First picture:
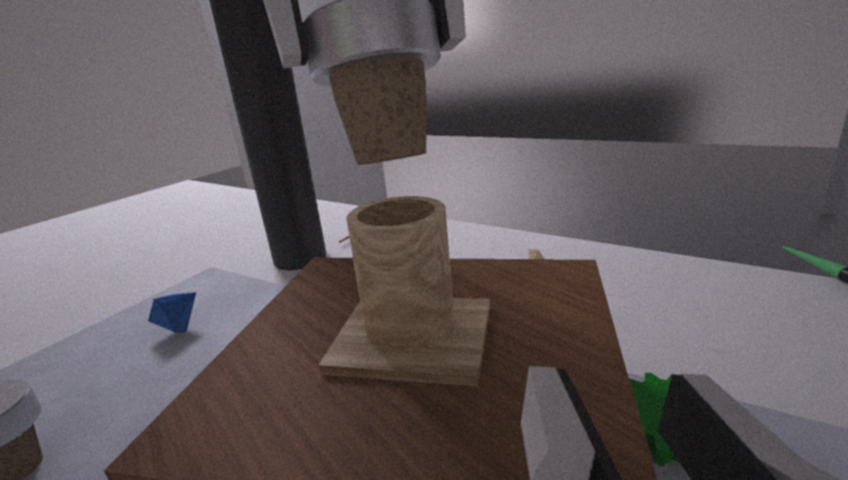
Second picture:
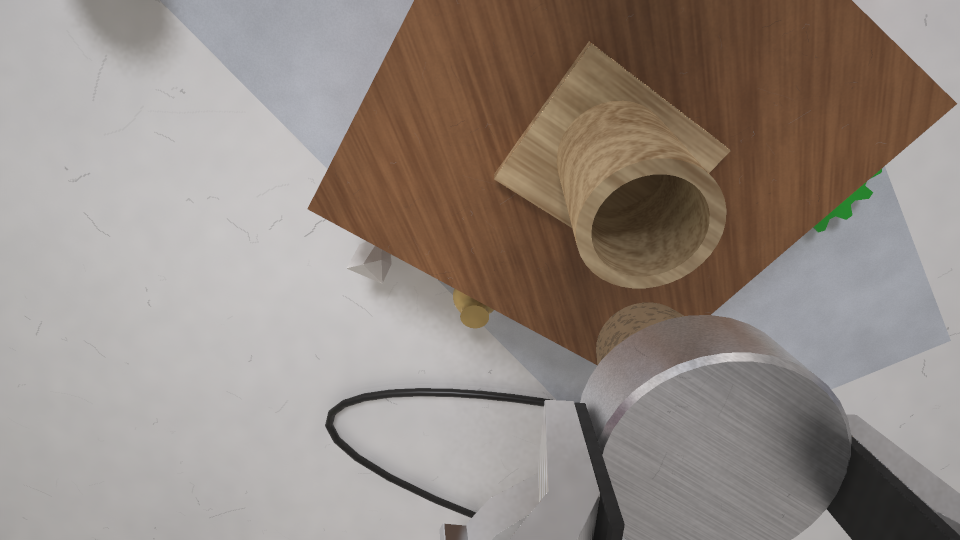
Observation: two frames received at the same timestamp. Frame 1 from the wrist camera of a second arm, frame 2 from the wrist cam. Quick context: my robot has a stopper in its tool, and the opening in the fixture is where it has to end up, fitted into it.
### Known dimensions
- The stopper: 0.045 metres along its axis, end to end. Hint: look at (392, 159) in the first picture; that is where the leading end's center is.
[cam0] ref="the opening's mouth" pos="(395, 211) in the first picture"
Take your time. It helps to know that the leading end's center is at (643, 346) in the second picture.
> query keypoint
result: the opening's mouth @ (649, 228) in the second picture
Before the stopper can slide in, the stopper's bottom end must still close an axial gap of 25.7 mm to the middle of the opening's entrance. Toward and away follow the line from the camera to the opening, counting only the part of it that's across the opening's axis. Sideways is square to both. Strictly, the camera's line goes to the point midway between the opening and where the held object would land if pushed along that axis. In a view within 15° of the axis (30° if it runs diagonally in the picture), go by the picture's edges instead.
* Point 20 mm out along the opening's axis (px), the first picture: (389, 162)
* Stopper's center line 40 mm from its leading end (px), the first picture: (370, 35)
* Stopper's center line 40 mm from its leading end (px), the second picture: (709, 450)
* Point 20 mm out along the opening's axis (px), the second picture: (670, 268)
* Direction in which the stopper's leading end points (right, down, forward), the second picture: [0.01, -0.32, 0.95]
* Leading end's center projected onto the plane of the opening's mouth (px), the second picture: (622, 287)
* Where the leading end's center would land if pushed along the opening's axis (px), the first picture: (400, 229)
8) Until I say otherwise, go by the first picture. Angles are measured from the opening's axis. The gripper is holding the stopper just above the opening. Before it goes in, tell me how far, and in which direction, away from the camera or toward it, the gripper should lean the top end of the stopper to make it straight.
14 degrees, toward the camera
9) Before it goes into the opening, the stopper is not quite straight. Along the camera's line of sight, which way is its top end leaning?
Away from the camera
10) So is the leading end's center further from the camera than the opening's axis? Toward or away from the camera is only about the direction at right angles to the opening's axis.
No
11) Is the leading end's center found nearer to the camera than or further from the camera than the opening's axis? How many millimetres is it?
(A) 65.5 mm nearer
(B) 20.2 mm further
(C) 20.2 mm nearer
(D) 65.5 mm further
C
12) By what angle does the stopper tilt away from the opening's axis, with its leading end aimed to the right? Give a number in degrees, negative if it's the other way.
3
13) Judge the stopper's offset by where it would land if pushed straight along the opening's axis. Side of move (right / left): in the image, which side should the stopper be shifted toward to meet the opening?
Left
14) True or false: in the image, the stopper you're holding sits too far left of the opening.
False
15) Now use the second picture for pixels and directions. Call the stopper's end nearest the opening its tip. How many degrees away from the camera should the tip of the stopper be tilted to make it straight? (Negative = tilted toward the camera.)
-13°
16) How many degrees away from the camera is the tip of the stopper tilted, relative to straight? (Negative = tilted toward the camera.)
13°
